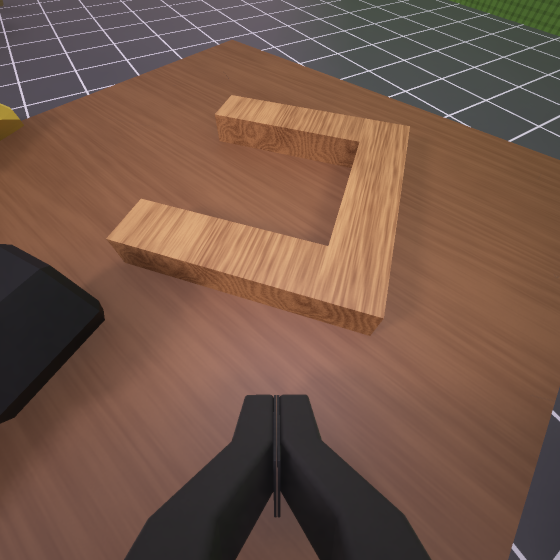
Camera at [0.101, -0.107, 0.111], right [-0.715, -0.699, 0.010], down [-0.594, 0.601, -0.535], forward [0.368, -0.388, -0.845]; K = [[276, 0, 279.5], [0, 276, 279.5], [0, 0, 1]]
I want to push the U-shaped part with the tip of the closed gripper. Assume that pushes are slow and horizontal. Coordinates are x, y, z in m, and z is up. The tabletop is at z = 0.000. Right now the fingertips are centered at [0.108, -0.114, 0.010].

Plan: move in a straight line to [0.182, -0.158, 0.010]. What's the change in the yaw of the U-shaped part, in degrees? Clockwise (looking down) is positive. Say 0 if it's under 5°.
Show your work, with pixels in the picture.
The push goes from [276, 421] to [231, 231].
In the picture, it goes mostly up.
The center of mass is at [304, 191].
The push's line passes left of the center of mass.
Pushing up, left of the center of mass, turns it clockwise.
Answer: 14

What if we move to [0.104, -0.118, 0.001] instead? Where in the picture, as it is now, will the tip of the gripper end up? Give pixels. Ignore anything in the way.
[293, 424]

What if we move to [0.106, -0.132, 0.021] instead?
[320, 377]

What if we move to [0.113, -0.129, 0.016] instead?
[296, 372]

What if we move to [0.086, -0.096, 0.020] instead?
[289, 545]
